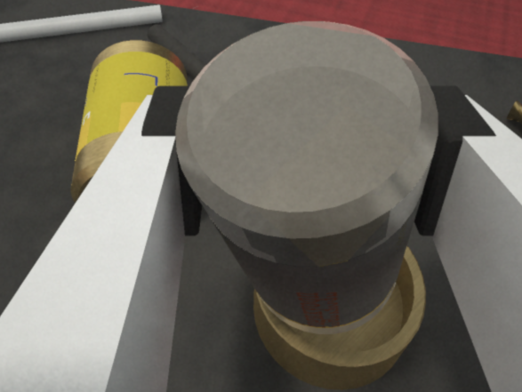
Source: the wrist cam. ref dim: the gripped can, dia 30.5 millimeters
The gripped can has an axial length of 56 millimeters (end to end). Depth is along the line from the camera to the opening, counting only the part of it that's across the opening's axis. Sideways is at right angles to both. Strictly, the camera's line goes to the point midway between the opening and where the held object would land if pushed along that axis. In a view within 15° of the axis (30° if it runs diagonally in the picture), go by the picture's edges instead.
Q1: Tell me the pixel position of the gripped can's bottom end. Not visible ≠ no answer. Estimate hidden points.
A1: (322, 259)
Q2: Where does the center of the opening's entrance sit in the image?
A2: (339, 276)
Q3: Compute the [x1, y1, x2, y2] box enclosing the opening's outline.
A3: [266, 214, 414, 352]
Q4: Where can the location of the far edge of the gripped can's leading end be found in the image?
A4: (337, 204)
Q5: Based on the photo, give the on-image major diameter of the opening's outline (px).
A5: 153 px
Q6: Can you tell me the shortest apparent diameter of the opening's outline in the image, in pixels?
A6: 131 px
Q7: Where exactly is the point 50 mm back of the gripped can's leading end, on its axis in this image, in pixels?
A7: (302, 133)
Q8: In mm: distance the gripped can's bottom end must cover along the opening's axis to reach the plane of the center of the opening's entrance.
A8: 9.7 mm
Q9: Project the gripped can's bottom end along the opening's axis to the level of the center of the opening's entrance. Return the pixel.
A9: (317, 280)
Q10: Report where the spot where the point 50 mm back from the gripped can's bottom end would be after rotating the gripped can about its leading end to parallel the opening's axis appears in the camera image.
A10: (367, 79)
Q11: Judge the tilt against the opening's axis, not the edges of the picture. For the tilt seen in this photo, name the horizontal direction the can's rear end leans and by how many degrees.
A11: Left, 6°
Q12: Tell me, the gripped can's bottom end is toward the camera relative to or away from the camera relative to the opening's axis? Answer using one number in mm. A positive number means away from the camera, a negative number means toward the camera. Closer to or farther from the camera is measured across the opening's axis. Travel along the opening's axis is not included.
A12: -2.8
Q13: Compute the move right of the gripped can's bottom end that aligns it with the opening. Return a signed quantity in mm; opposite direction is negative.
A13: +4.4
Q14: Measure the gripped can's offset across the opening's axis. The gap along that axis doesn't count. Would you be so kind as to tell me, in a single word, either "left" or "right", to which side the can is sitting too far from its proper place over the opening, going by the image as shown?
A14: left
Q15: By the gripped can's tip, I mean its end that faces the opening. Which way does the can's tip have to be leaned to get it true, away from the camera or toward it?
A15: Toward
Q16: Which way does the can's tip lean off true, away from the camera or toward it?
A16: Away
